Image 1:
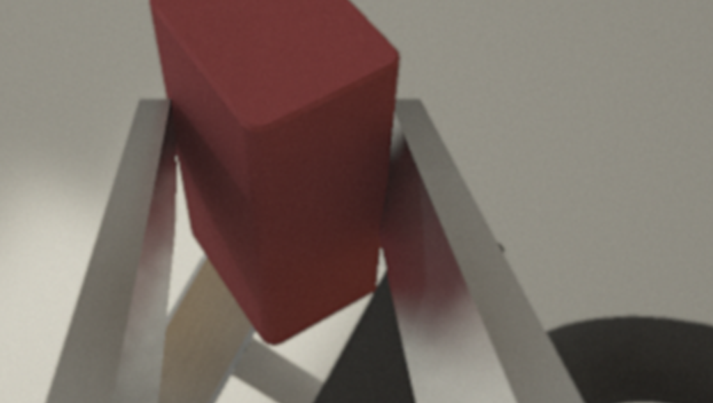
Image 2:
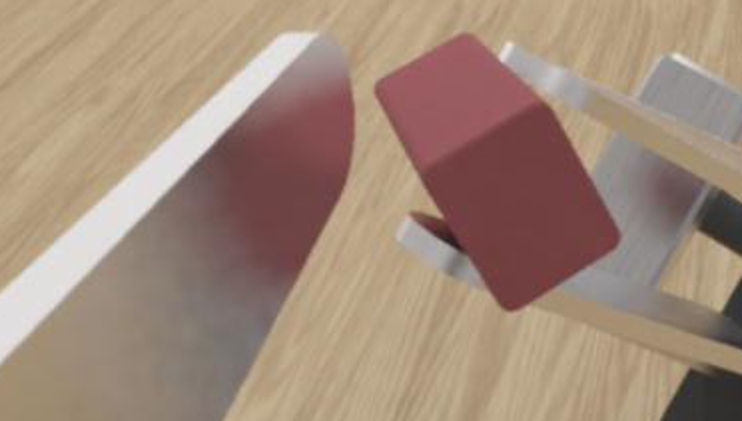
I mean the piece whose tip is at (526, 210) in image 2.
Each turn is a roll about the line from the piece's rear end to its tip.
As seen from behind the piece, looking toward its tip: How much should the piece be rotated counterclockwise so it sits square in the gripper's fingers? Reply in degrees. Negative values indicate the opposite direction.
-30
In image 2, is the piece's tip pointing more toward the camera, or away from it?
toward
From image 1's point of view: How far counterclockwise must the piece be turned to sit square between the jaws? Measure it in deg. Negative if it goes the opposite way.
-30
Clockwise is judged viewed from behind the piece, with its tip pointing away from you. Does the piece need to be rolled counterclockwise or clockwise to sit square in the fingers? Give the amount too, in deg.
clockwise, 30°
